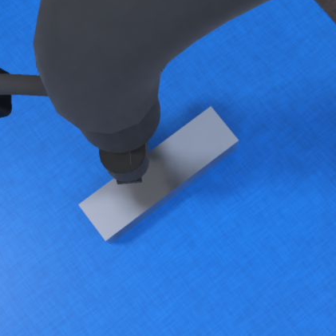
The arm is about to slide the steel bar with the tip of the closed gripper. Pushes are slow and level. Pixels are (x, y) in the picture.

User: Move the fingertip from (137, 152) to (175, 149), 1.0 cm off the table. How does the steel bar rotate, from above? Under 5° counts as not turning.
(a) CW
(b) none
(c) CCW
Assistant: a
